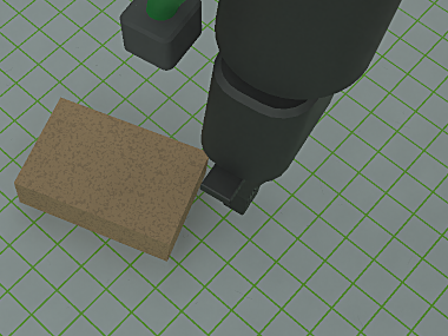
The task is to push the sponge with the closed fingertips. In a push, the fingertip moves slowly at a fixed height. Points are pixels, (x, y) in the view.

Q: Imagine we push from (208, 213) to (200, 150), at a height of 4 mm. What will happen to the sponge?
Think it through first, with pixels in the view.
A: In the view, it goes mostly up.
The center of mass is at (113, 177). Projected to the push's height, it's at (113, 184).
The push's line passes right of the center of mass.
Pushing up, right of the center of mass, turns it counterclockwise.
Answer: It slides, and turns counterclockwise by about 20° (seen from above).
